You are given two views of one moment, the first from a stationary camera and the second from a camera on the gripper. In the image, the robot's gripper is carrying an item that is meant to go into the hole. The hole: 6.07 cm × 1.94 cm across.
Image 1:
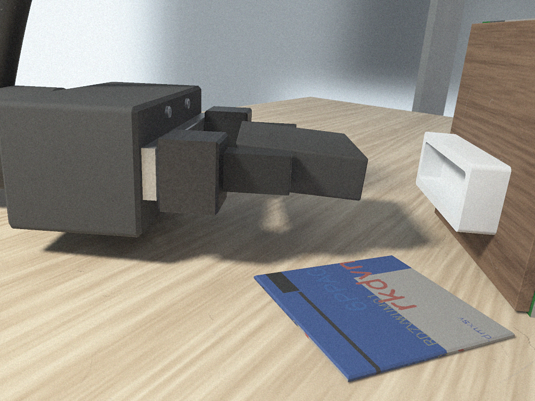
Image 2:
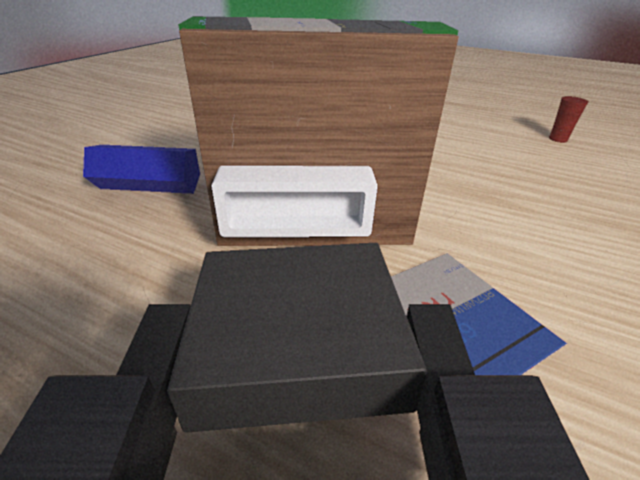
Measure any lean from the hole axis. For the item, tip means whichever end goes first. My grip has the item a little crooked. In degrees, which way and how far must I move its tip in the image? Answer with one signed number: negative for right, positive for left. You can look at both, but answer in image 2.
-2.7°
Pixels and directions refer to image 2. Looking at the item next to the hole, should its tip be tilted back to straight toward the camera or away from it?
Its tip should be tilted back toward the camera.
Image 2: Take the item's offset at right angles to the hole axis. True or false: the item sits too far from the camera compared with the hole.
False
